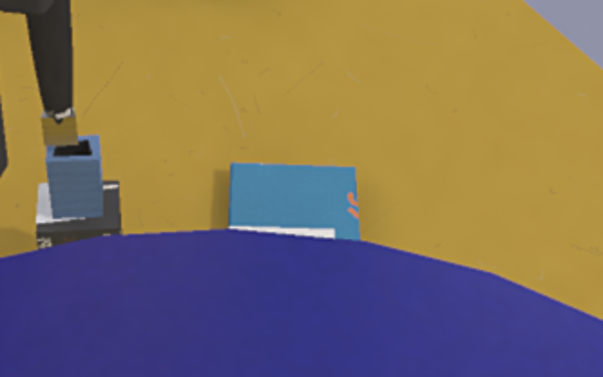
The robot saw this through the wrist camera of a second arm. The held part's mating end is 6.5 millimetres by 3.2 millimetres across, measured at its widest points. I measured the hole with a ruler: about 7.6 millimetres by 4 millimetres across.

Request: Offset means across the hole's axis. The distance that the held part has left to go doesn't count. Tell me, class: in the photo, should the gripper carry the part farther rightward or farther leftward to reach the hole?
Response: It should carry it farther rightward.
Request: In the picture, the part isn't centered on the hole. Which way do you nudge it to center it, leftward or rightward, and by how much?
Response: Rightward, 2 mm
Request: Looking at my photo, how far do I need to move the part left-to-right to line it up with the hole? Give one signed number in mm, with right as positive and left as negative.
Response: +2 mm
